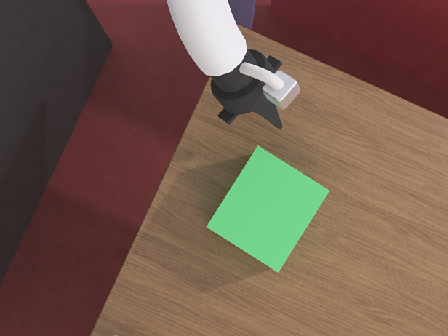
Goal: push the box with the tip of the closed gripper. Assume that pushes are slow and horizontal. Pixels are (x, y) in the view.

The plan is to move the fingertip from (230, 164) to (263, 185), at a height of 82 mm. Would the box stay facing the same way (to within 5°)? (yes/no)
no
